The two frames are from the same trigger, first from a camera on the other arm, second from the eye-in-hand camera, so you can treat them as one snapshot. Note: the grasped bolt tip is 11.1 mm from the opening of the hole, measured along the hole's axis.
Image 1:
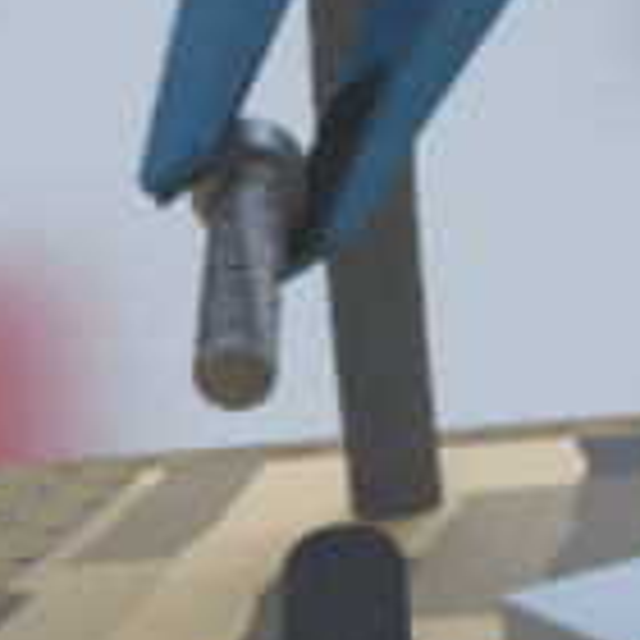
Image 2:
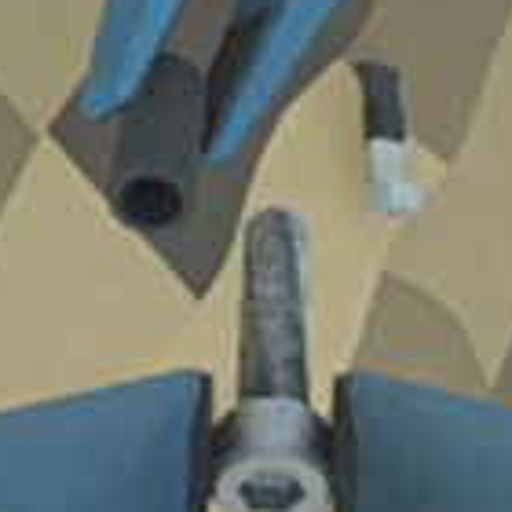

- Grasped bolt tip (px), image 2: x=275, y=230
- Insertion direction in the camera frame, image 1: [0.04, 0.62, -0.78]
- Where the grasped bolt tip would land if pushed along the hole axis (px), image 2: x=276, y=176
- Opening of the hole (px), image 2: x=151, y=202
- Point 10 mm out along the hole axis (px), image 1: x=344, y=500
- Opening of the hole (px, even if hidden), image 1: x=345, y=568
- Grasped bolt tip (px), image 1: x=234, y=378
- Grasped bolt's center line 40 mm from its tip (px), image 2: x=271, y=481
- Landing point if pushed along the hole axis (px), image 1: x=229, y=451

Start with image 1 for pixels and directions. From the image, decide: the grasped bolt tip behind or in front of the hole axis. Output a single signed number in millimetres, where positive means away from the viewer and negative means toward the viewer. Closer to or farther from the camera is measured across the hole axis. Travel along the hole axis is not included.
-12.9
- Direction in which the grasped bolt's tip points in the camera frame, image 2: [-0.02, -0.64, 0.77]
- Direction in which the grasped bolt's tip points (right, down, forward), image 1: [0.04, 0.62, -0.78]
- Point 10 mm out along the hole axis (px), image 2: x=145, y=251
